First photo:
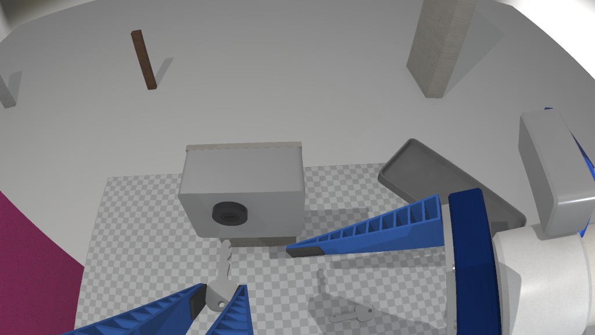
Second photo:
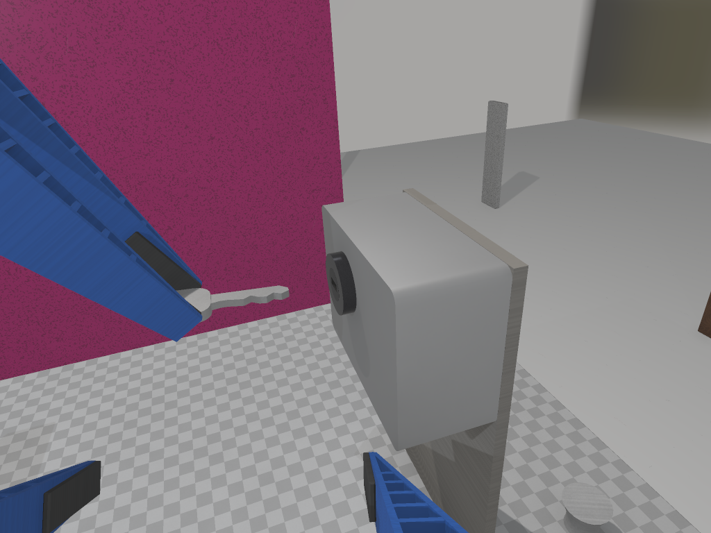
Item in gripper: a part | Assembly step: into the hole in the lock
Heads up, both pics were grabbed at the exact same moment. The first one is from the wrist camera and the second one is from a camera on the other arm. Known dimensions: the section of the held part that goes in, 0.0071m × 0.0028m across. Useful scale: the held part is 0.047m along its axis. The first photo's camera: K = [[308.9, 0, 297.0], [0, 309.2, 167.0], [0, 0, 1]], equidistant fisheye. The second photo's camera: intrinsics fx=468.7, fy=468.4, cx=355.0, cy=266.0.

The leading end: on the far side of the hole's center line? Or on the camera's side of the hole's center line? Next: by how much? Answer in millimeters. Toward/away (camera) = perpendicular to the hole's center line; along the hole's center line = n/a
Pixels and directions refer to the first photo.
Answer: camera's side, 0.4 mm
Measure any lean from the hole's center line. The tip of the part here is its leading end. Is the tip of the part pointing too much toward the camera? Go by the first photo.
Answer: No
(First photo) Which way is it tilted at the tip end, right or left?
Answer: right
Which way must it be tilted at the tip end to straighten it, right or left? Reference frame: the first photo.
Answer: left
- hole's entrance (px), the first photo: (229, 217)
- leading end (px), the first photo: (227, 240)
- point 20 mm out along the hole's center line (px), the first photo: (228, 244)
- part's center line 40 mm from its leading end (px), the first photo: (222, 300)
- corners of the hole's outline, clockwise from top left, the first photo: (223, 216), (234, 216), (235, 218), (224, 218)
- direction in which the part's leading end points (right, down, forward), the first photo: [-0.04, -0.74, 0.68]
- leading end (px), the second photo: (288, 291)
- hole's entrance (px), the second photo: (334, 284)
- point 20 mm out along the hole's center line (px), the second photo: (282, 295)
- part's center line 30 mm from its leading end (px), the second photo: (204, 303)
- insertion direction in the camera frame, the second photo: [0.95, -0.19, 0.25]
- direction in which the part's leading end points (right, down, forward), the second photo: [0.96, -0.13, 0.26]
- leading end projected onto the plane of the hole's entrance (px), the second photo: (333, 282)
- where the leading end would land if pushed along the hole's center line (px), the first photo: (228, 217)
